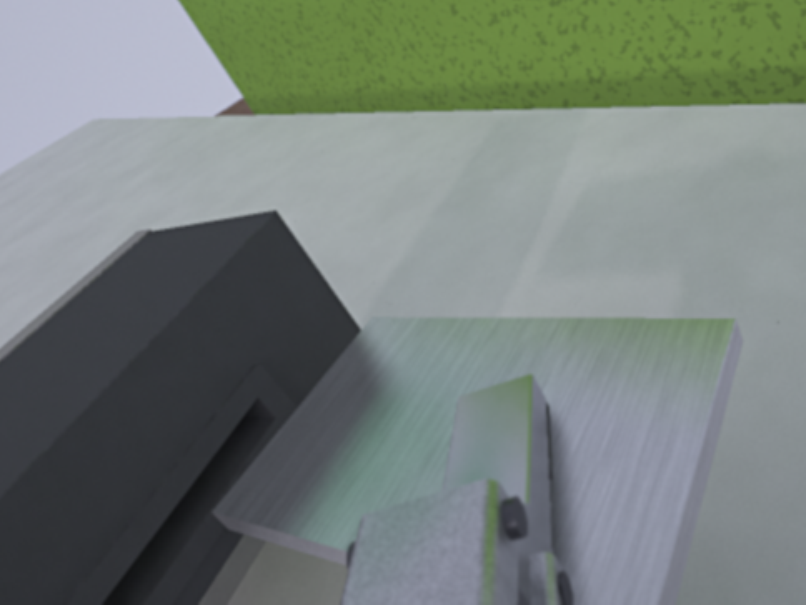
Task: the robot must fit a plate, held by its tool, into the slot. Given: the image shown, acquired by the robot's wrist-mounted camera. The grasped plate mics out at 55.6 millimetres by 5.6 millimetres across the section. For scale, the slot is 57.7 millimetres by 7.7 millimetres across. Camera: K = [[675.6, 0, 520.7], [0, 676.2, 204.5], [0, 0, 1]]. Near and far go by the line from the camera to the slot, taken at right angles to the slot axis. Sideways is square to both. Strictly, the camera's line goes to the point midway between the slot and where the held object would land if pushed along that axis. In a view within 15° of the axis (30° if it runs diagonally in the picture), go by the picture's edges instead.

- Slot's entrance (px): x=182, y=523
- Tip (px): x=308, y=410
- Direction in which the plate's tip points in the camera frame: [-0.82, 0.09, 0.56]
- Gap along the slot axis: 12 mm
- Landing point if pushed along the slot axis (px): x=273, y=408
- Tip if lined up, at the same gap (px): x=219, y=530

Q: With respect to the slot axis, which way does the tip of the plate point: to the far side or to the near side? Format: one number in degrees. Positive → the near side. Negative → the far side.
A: -3.7

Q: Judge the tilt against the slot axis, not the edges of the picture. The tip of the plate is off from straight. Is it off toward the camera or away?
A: away

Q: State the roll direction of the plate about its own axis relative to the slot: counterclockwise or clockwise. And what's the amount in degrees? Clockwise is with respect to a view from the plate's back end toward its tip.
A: Clockwise, 2.6°

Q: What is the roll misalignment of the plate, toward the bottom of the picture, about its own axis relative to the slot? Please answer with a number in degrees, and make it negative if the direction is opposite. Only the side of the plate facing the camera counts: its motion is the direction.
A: -2.6

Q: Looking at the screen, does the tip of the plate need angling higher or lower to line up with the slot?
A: Lower

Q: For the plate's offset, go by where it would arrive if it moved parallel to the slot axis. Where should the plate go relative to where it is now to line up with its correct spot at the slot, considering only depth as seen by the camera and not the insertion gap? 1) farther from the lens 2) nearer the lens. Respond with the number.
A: 2
